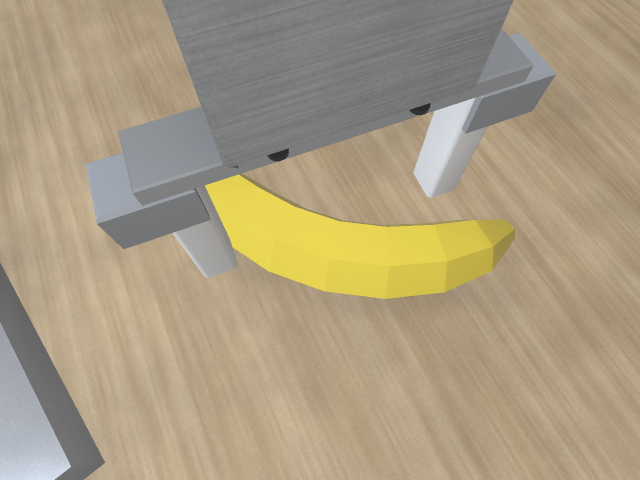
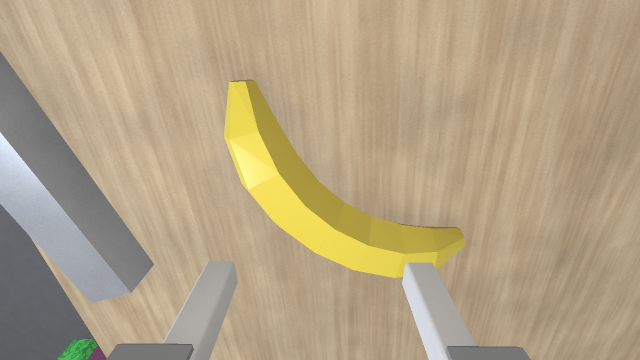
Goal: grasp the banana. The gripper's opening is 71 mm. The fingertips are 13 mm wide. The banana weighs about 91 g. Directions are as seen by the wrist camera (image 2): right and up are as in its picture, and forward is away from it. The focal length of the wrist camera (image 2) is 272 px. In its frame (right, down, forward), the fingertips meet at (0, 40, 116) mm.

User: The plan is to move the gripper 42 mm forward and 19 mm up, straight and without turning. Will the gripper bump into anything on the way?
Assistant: Yes.

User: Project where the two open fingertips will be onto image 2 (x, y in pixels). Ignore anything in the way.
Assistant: (259, 215) and (381, 215)

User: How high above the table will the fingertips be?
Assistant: 5 mm

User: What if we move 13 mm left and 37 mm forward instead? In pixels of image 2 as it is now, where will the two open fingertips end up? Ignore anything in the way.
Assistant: (233, 250) and (360, 251)

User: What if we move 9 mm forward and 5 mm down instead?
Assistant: (242, 277) and (397, 278)
